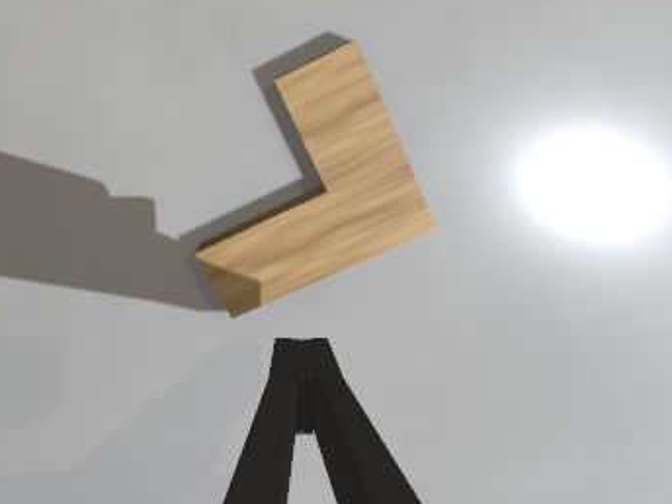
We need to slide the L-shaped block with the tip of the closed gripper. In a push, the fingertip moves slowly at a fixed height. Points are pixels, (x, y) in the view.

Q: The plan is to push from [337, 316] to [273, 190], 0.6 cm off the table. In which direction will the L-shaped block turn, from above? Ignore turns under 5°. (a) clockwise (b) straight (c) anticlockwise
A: a
